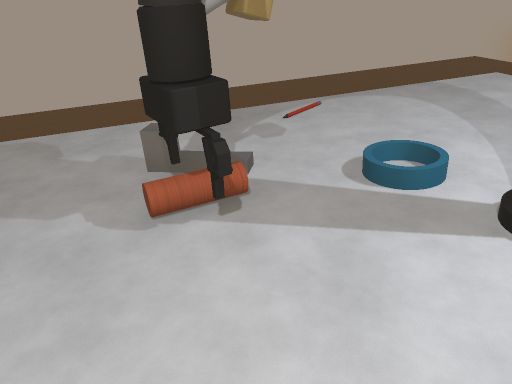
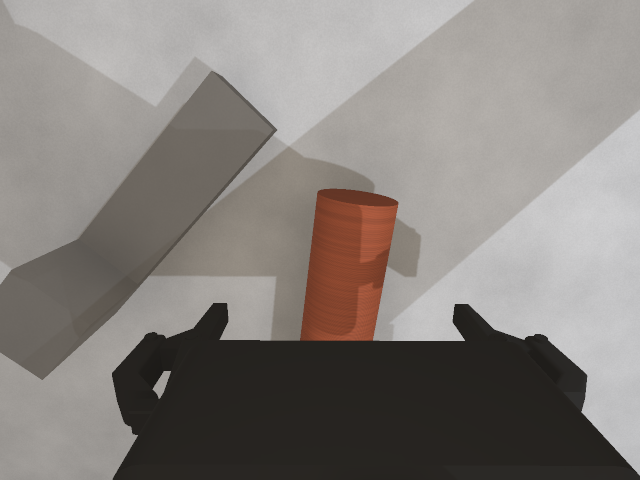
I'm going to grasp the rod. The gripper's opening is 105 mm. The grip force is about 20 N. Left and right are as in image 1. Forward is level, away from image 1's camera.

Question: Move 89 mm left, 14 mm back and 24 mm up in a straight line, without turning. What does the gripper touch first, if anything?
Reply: Nothing
